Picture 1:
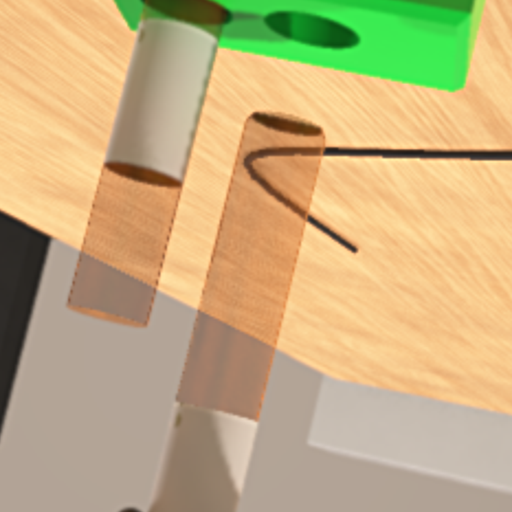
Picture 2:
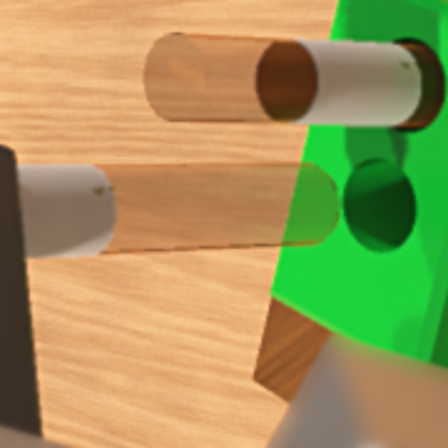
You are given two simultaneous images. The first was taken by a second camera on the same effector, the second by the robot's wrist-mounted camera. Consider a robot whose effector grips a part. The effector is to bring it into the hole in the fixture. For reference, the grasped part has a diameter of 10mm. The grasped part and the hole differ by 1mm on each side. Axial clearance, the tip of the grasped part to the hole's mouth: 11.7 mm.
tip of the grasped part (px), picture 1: (287, 123)
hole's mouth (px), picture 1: (311, 30)
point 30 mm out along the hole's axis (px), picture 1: (252, 269)
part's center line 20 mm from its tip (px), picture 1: (247, 284)
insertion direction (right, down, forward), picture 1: [0.24, -0.97, 0.08]
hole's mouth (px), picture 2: (378, 205)
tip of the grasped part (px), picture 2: (312, 203)
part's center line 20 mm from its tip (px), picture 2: (191, 207)
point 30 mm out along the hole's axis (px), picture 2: (205, 209)
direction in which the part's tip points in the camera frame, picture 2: [0.83, 0.07, 0.56]
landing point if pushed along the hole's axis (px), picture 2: (376, 202)
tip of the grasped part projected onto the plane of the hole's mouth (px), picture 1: (310, 31)
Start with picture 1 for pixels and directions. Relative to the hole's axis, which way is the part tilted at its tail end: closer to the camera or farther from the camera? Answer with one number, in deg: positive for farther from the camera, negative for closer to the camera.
0
